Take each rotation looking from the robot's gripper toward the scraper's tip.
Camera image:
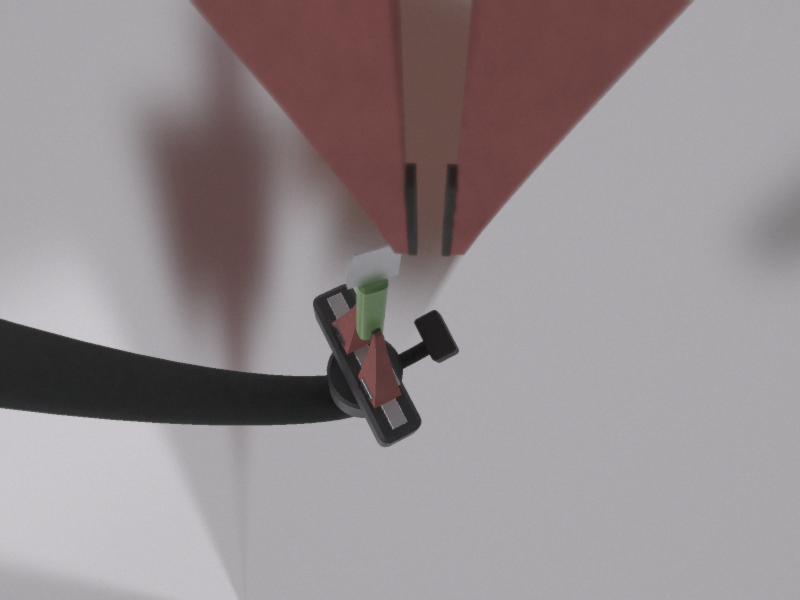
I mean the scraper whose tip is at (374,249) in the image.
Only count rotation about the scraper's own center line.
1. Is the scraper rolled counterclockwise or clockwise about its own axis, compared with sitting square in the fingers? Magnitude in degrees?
9 degrees counterclockwise
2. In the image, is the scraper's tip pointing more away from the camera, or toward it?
toward
